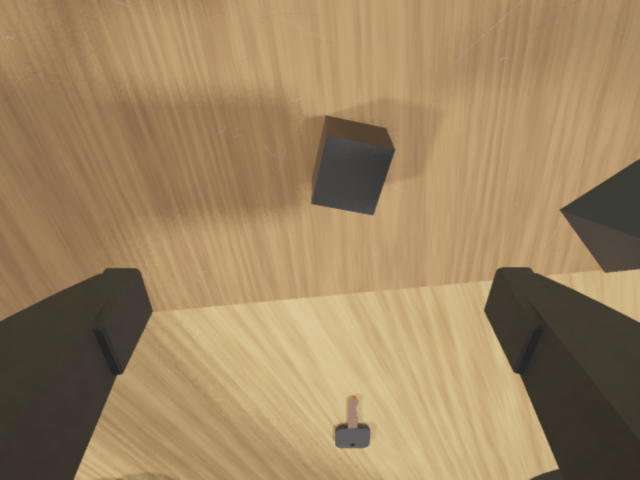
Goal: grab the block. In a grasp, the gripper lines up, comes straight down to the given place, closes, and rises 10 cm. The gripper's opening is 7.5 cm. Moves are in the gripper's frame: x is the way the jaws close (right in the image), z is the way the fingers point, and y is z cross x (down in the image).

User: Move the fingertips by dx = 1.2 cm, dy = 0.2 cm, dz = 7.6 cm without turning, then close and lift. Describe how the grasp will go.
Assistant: It's held firmly, and lifts cleanly.
